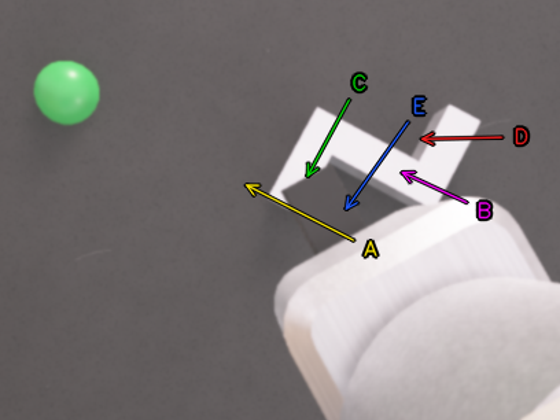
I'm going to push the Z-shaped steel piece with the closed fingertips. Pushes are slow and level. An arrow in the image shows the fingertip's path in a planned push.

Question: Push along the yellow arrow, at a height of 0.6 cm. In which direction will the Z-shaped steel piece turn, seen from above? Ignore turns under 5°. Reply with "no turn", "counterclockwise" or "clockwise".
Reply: clockwise
